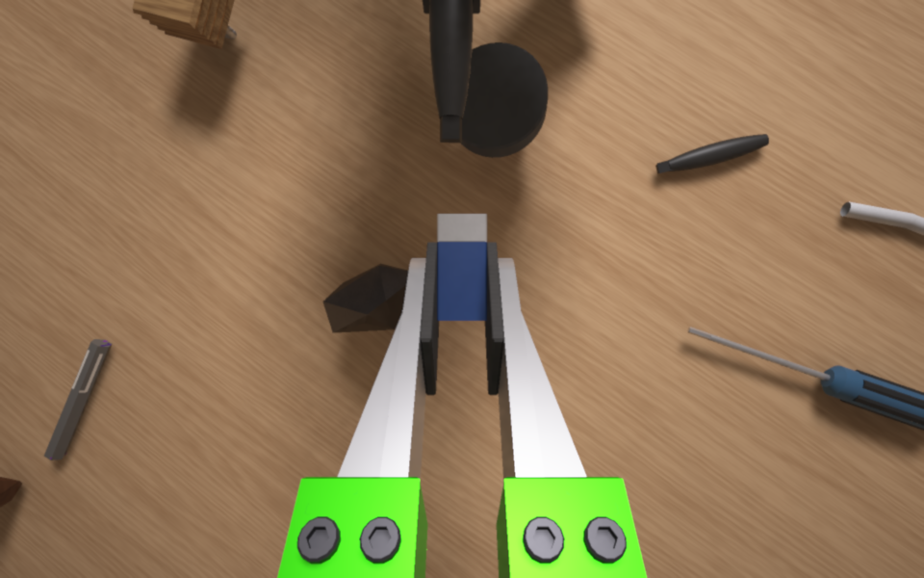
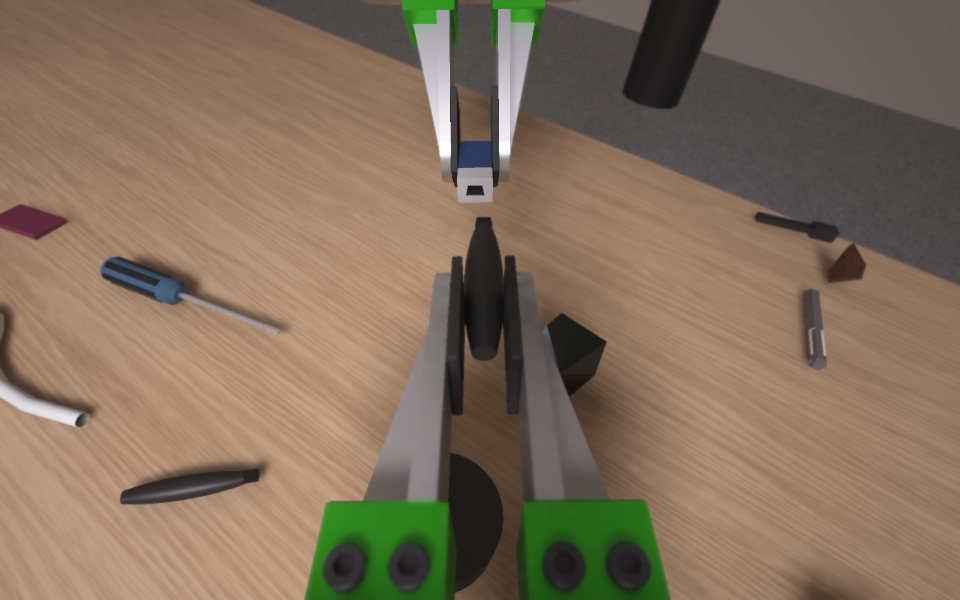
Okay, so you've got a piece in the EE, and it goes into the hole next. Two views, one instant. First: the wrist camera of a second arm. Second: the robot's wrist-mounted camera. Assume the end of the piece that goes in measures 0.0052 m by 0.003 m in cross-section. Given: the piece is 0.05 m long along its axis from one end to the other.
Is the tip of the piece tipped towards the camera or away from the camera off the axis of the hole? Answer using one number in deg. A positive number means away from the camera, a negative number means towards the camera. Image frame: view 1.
3
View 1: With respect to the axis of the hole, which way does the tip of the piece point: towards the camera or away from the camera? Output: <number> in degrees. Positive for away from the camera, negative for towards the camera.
3
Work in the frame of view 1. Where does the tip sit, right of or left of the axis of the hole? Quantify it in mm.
Left, 3 mm
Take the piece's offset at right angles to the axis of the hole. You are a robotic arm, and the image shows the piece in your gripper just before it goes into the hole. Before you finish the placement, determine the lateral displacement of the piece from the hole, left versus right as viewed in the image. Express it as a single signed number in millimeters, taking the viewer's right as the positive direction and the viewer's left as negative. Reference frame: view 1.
-3 mm
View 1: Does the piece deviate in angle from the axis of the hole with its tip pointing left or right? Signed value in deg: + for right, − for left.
0
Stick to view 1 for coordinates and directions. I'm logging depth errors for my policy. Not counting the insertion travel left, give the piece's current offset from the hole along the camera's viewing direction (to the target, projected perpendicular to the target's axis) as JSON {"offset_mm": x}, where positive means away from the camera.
{"offset_mm": -1}
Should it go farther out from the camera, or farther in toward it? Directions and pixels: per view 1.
Farther out from the camera, 1 mm.
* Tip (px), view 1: (450, 141)
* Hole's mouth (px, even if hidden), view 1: (461, 217)
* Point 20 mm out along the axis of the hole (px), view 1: (461, 131)
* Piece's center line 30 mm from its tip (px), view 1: (451, 8)
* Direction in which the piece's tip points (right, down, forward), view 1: [0.00, 1.00, 0.05]
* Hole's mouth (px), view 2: (475, 190)
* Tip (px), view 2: (483, 221)
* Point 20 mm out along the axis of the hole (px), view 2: (474, 229)
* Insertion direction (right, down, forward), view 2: [0.00, -0.72, 0.69]
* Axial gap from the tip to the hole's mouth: 18 mm
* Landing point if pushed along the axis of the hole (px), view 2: (483, 187)
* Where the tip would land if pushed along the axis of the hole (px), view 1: (450, 216)
